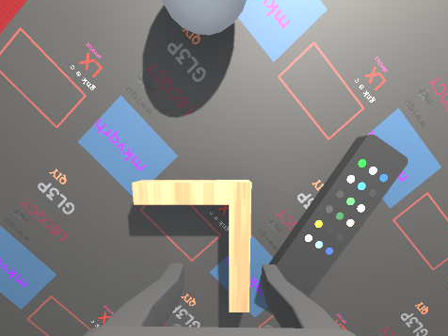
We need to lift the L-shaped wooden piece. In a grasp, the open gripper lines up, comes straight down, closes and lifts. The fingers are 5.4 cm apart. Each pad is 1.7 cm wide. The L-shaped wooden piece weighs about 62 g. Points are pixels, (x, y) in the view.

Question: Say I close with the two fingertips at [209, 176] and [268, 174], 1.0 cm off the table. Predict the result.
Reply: A finger hits the L-shaped wooden piece on the way in.
